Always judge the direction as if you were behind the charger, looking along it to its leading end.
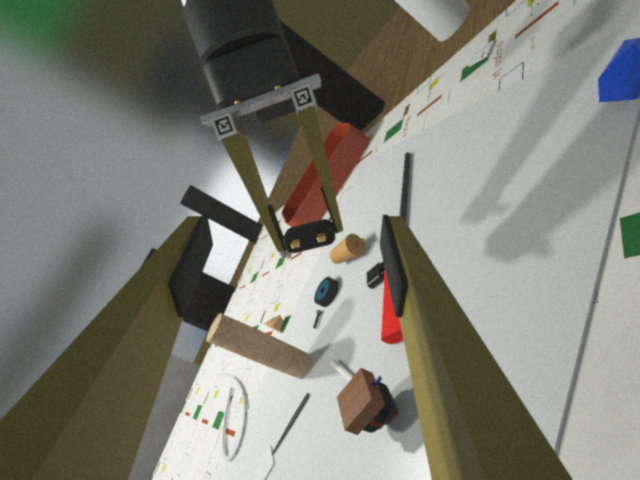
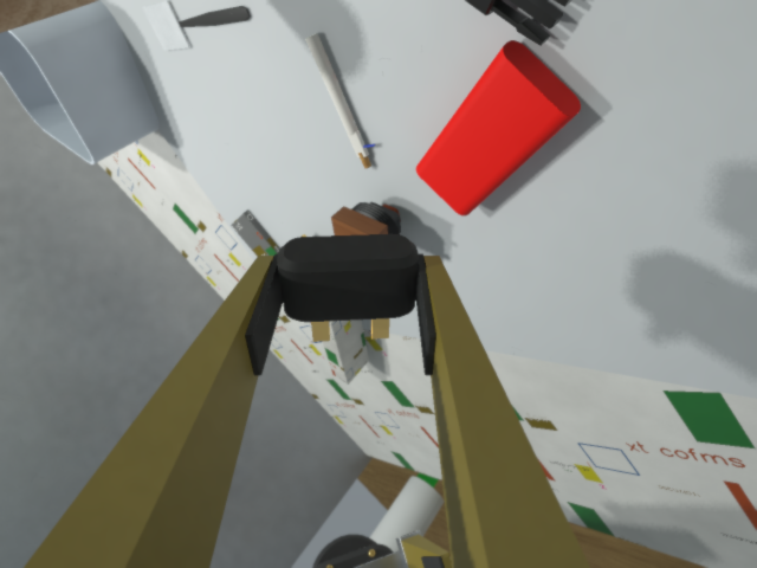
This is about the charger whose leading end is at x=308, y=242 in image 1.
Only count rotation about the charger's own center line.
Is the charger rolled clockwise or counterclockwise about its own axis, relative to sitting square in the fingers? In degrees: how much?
Counterclockwise, 5°
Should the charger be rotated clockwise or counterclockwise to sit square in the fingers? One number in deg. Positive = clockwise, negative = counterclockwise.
5
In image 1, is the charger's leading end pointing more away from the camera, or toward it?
Toward
